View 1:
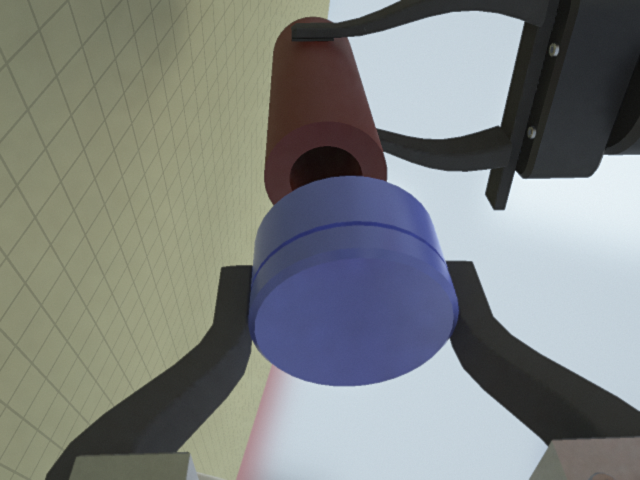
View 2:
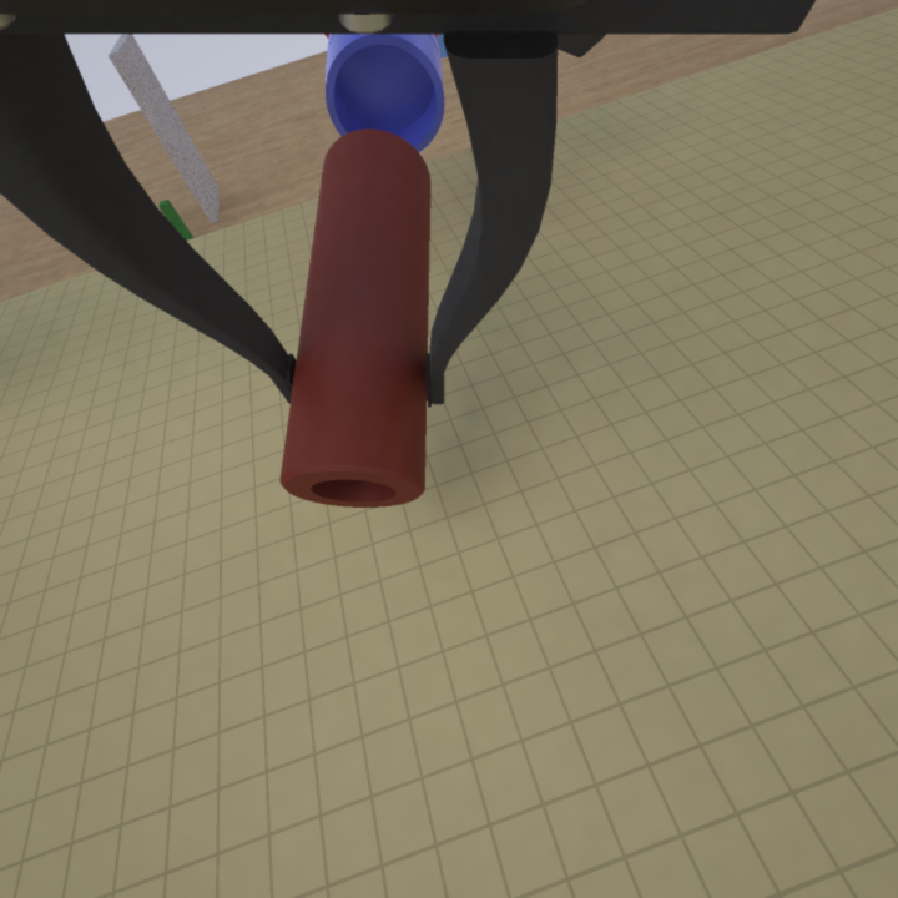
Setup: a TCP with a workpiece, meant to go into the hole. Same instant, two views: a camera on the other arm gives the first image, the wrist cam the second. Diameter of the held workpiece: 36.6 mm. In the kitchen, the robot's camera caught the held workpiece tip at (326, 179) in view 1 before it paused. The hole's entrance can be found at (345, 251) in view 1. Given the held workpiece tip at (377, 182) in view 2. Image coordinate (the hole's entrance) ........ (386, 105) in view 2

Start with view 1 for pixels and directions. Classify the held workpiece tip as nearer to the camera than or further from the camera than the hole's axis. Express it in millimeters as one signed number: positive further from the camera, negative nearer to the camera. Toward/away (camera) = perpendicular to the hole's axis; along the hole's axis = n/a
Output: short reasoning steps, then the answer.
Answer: View 1: leading end at (326, 179), hole at (345, 251)
View 2: leading end at (377, 182), hole at (386, 105)
Let g be the gap along the axis, d the offset away from view 1's camera, and s the offset to the right in view 1
s ≈ -3.1 mm
In view 1 it looks 21.7 mm out along the axis: 0.68 g - 0.74 d - 0.01 s = 21.7
In view 2 it looks -3.5 mm across the axis (right is positive): -1.0 d = -3.5
Solving: g = 35.7 mm, d = 3.5 mm
Answer: 3.5
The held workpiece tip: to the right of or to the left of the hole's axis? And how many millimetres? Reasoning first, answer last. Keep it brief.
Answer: Leading end at (326, 179), hole at (345, 251)
Gap along the axis ≈ 35.9 mm
Pushed straight in, it lands at (333, 263)
Its miss has a component of 13.0 px to the left
Scale that way ≈ 4.15 px/mm
Offset = 13.0 / 4.15 = 3.1 mm
Answer: 3.1 mm left
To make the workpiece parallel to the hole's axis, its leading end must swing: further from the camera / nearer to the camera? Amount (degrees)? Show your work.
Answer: Leading end at (326, 179)
50 mm back along its center line: (318, 110)
If it were straight, that would be at (319, 101)
The difference has a component of 8.4 px further from the camera
At about 2.5 px/mm, that's 8.4 / 2.5 = 3.4 mm
Its rear end leans asin(3.4 / 50) = 4° that way, so its leading end points nearer to the camera
Answer: 4 degrees further
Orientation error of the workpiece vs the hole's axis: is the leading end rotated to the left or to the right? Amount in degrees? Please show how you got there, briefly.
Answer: Leading end at (326, 179)
50 mm back along its center line: (318, 110)
If it were straight, that would be at (319, 101)
The difference has a component of 1.9 px to the left
At about 2.71 px/mm, that's 1.9 / 2.71 = 0.7 mm
Its rear end leans asin(0.7 / 50) = 1° that way, so its leading end points to the right
Answer: 1 degree right
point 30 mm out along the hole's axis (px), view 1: (337, 179)
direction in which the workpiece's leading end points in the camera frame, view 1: [0.05, 0.60, -0.80]
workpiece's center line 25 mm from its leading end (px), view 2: (373, 238)
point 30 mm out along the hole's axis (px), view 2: (387, 162)
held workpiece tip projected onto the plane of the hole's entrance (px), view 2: (376, 113)
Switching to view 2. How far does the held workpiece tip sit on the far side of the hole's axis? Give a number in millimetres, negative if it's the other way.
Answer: 3.2
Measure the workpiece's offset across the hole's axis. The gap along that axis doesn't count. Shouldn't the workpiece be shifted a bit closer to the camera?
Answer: Yes
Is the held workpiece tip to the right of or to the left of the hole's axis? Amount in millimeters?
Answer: 3.5 mm left
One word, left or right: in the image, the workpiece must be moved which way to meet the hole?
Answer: right
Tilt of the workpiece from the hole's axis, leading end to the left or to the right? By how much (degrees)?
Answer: 4 degrees right
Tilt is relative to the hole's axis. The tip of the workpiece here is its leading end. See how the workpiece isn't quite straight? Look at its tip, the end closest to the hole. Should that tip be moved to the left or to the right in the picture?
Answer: Left
